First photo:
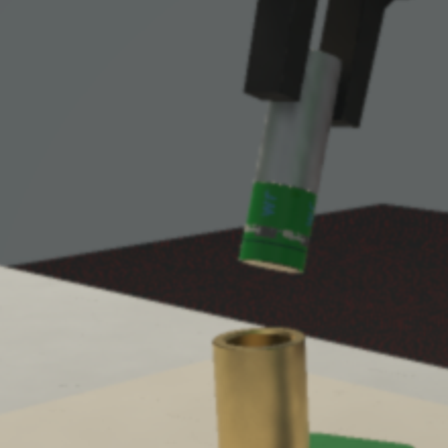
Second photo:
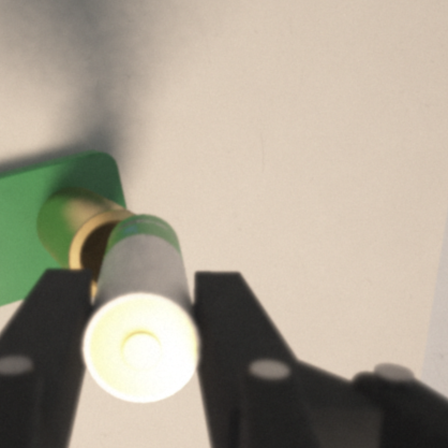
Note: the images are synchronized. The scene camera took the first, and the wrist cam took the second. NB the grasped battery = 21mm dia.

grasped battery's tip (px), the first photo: (271, 266)
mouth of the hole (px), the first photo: (258, 338)
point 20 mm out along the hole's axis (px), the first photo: (256, 279)
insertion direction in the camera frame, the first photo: [0.01, 0.96, 0.27]
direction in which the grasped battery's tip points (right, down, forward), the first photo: [-0.18, 0.98, -0.03]
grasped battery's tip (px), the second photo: (143, 249)
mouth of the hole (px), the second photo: (114, 255)
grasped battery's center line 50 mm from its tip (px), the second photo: (142, 309)
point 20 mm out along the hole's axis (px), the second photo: (134, 271)
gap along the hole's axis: 25.3 mm
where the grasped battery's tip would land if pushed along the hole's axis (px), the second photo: (117, 231)
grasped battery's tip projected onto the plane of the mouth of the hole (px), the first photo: (274, 341)
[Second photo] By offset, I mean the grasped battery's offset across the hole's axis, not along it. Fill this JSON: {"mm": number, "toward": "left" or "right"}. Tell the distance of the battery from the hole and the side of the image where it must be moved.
{"mm": 0.9, "toward": "left"}
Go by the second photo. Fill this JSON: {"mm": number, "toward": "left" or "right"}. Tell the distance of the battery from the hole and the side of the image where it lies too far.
{"mm": 0.9, "toward": "right"}
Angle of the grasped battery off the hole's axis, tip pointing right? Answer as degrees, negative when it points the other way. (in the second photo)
+20
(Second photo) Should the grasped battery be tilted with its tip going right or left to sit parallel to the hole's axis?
left
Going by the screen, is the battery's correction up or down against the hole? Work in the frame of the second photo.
The correction is down on the screen.
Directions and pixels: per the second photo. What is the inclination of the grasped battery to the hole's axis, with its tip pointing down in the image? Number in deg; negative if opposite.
-1
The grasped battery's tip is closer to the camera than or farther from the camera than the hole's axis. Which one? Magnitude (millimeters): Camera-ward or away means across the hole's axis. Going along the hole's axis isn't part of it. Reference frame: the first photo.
closer, 6.2 mm
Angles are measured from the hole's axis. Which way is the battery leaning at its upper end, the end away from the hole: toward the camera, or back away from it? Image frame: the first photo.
Back away from it
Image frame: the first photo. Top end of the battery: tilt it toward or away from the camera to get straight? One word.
toward
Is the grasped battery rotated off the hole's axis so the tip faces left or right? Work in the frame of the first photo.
left
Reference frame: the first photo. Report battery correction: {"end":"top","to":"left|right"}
{"end":"top","to":"left"}
